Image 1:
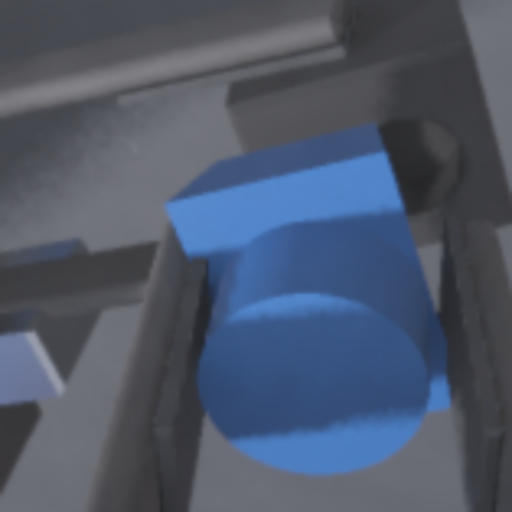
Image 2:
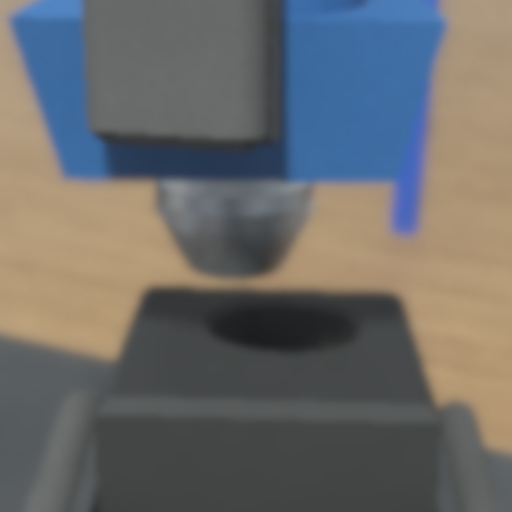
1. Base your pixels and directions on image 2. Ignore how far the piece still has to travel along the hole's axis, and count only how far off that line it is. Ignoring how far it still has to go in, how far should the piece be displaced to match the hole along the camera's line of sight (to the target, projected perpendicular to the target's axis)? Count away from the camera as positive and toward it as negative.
+9 mm

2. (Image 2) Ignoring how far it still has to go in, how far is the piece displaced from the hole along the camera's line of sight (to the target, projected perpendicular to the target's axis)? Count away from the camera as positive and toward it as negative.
-9 mm

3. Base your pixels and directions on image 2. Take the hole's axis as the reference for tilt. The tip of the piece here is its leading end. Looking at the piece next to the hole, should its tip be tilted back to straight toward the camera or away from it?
Its tip should be tilted back toward the camera.

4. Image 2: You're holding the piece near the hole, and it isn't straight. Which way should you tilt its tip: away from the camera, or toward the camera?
toward

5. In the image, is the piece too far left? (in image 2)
Yes
